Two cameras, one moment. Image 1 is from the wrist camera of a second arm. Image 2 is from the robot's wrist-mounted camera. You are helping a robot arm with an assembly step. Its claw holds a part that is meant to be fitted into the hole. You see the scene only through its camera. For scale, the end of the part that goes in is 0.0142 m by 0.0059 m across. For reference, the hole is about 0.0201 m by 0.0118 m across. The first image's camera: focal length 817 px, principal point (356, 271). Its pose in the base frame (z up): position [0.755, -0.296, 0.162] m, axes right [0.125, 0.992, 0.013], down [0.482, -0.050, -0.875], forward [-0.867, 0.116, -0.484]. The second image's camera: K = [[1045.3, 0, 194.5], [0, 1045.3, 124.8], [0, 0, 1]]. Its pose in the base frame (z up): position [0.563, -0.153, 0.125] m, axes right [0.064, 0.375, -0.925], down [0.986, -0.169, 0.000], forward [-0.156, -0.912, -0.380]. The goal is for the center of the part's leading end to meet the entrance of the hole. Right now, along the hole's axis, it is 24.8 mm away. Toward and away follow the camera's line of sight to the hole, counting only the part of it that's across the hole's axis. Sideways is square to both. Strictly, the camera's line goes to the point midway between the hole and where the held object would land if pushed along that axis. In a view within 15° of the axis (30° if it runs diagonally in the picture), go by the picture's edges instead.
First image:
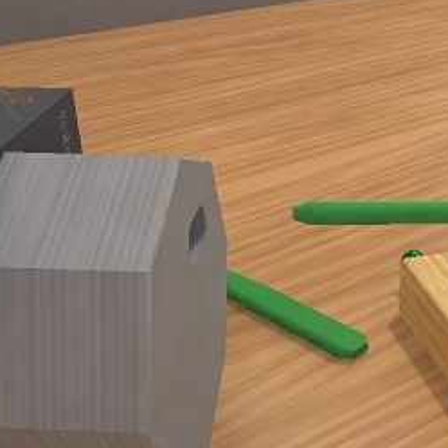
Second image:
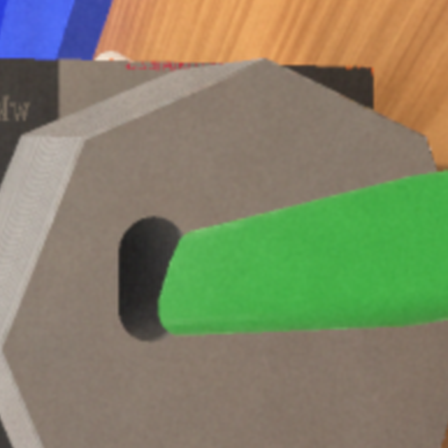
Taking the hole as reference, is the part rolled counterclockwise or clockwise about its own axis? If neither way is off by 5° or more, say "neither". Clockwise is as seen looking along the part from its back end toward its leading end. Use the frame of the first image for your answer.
Clockwise

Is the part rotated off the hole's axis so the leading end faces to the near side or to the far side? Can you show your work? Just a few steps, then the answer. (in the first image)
If it were straight, the part would be seen about 84° from end-on
It's seen about 95° from end-on
Its back end leans 95 - 84 = 11° to the far side, so its leading end points to the near side
Answer: Near side

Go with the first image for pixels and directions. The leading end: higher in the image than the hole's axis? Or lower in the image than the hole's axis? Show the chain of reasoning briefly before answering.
Leading end at (293, 212), hole at (197, 234)
Gap along the axis ≈ 24.8 mm
Pushed straight in, it lands at (198, 209)
Its miss has a component of 24.8 px toward the top of the picture
Scale that way ≈ 3.86 px/mm
Offset = 24.8 / 3.86 = 6.4 mm
Answer: Higher

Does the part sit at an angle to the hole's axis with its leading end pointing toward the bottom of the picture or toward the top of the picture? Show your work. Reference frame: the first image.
Leading end at (293, 212)
30 mm back along its center line: (406, 212)
If it were straight, that would be at (409, 216)
The difference has a component of 4.4 px toward the top of the picture
At about 3.84 px/mm, that's 4.4 / 3.84 = 1.1 mm
Its back end leans asin(1.1 / 30) = 2° that way, so its leading end points toward the bottom of the picture
Answer: Down
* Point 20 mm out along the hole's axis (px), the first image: (274, 237)
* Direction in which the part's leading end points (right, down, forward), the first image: [-0.99, 0.02, -0.16]
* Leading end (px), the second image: (176, 284)
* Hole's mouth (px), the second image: (153, 279)
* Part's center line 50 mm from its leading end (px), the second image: (392, 252)
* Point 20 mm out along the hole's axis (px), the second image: (201, 298)
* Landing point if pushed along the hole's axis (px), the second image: (119, 262)

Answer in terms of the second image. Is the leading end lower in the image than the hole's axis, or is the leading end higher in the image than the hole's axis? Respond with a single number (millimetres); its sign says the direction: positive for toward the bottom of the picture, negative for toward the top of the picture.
-0.5
